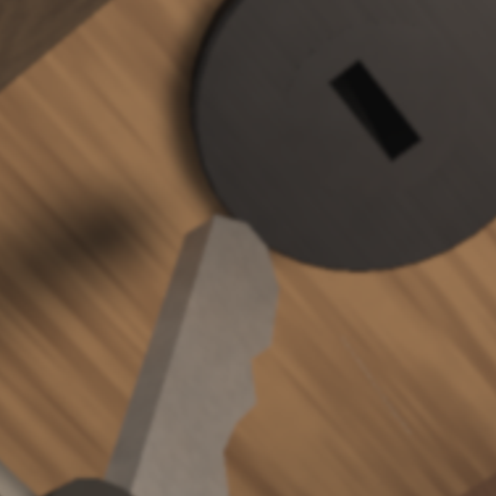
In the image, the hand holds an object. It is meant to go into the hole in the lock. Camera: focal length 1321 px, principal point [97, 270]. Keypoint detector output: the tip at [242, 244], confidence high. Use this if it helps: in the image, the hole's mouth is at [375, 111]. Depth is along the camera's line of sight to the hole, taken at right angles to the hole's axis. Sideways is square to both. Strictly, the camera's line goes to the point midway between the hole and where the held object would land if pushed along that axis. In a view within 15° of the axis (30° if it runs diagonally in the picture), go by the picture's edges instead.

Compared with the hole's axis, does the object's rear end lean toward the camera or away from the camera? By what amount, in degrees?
Away, 2 deg
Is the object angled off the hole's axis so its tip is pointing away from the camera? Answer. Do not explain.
No
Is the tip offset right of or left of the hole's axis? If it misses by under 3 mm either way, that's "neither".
Left
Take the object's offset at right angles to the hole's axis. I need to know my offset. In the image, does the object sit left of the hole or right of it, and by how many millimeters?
Left of it, 13.1 mm
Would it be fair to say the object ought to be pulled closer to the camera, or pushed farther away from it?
pulled
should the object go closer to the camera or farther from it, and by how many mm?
closer to the camera, 2.6 mm
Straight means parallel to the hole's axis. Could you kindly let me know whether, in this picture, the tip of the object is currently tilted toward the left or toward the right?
The tip is tilted toward the right.
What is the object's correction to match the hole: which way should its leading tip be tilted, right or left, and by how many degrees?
Left, 15 degrees
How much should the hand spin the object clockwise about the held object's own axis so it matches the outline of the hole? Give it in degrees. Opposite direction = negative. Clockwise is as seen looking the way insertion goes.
1
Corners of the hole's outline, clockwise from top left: [327, 82], [359, 58], [422, 139], [391, 162]
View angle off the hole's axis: 23 deg
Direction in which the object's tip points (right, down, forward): [0.23, -0.54, 0.81]
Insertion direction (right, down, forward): [0.00, -0.44, 0.90]
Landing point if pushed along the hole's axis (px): [231, 199]
